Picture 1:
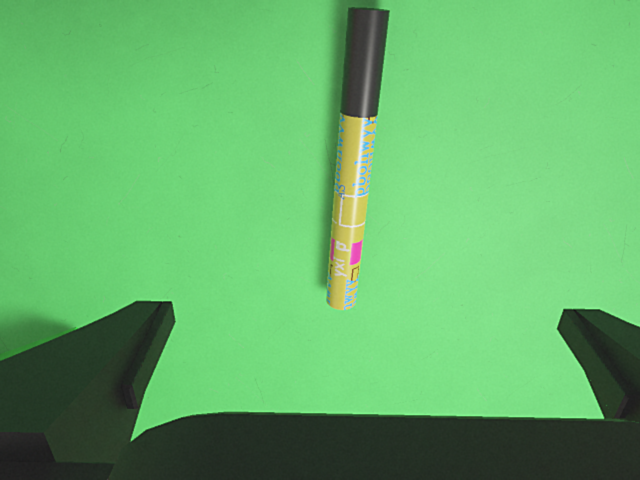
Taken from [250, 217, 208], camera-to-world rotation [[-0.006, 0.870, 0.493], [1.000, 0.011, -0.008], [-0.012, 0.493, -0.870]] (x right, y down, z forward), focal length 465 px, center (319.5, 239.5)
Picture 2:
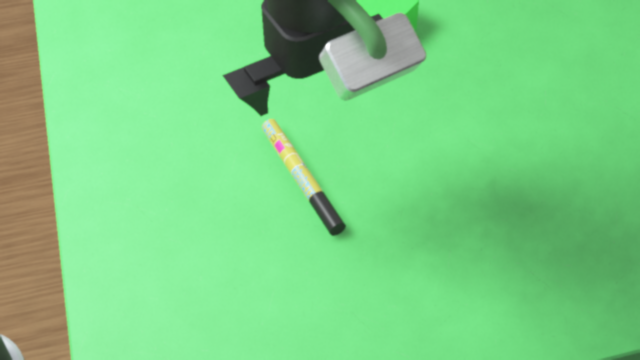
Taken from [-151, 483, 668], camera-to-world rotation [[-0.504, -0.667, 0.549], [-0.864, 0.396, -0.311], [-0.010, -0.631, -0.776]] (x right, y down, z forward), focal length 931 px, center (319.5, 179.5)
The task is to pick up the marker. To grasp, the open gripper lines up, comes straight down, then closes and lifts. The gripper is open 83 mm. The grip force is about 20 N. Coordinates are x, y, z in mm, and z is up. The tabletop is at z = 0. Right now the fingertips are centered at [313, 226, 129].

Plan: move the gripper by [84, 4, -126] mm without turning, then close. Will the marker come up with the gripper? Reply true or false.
true
